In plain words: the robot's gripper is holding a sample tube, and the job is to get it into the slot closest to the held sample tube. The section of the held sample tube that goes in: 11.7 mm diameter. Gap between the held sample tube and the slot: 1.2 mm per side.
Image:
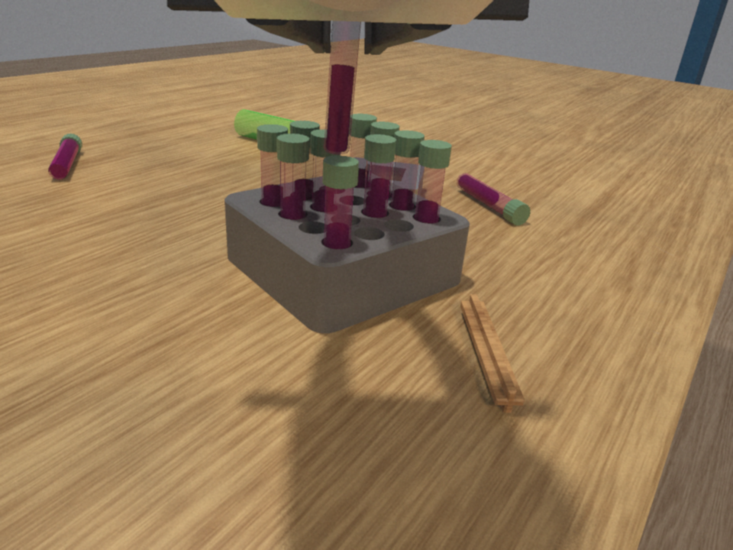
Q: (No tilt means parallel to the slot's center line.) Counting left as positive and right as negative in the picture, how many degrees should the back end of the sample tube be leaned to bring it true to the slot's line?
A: 2°

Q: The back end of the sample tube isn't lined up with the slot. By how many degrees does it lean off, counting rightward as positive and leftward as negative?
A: +2°

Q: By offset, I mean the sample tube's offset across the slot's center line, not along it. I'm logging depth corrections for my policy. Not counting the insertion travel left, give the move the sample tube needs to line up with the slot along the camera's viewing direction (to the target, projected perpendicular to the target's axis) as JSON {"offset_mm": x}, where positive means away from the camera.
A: {"offset_mm": -2.3}

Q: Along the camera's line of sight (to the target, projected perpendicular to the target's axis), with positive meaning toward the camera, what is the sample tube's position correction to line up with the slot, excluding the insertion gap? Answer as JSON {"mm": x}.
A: {"mm": 2.3}

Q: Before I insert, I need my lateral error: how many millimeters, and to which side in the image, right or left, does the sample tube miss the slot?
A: 5.8 mm, left
